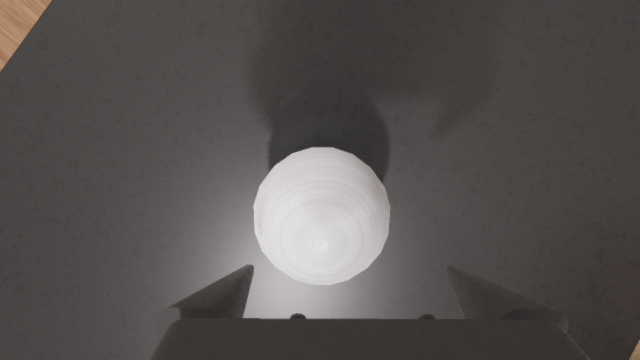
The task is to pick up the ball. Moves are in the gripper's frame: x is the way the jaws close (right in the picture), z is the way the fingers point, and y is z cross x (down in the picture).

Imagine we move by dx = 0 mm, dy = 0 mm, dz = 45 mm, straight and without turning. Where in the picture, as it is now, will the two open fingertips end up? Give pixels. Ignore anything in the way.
[268, 223] and [420, 224]

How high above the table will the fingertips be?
20 mm

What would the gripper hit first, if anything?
The ball
